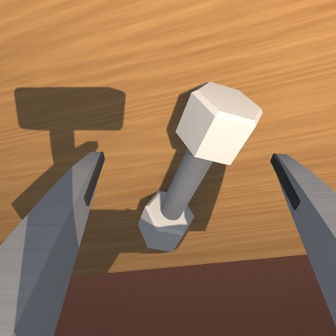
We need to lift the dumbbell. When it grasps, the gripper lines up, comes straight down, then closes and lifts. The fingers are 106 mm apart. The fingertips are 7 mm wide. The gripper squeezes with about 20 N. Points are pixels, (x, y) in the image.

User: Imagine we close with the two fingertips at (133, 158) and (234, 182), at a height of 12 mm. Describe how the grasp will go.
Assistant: It's held firmly, and lifts cleanly.
